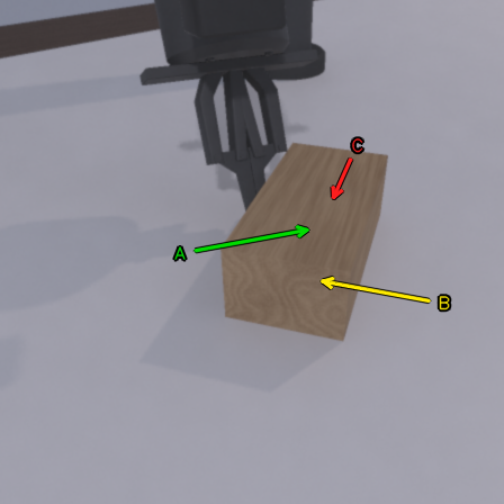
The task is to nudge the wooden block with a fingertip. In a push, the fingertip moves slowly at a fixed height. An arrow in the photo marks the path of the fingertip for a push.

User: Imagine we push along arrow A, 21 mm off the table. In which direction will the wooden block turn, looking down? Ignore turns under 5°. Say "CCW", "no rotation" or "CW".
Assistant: CCW
